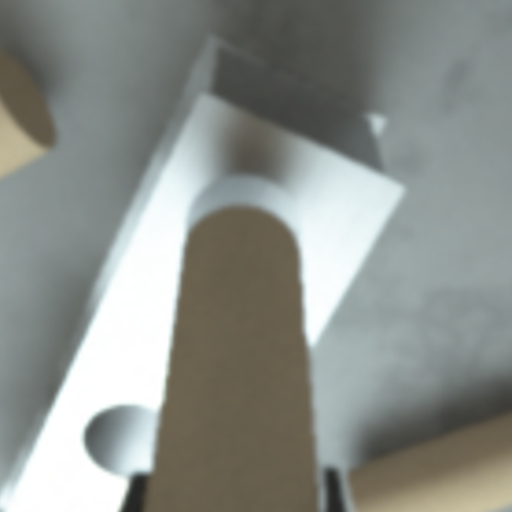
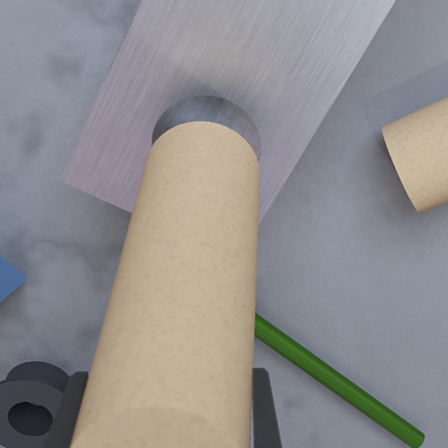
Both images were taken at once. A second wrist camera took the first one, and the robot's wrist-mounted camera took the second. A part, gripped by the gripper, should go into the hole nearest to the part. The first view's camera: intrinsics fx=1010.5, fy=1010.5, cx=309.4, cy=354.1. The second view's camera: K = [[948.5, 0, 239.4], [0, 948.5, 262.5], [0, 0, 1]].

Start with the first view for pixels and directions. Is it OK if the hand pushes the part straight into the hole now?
Yes. It's lined up and straight, so guide it straight in.
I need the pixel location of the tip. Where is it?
(241, 260)
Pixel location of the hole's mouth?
(242, 229)
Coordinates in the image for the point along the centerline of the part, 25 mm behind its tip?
(239, 318)
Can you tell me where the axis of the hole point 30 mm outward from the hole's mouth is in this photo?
(240, 293)
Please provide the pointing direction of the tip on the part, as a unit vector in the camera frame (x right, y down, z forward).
[-0.04, -0.56, 0.83]
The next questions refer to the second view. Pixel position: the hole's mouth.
(206, 147)
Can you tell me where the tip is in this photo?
(202, 174)
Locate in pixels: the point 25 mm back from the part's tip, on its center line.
(194, 226)
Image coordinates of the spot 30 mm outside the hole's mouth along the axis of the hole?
(197, 204)
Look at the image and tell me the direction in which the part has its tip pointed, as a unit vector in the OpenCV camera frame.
[0.03, -0.54, 0.84]
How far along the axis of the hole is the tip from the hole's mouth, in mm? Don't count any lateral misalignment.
15.2 mm
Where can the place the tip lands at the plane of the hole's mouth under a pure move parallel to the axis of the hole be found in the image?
(206, 147)
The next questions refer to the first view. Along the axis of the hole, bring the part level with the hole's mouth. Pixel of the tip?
(242, 229)
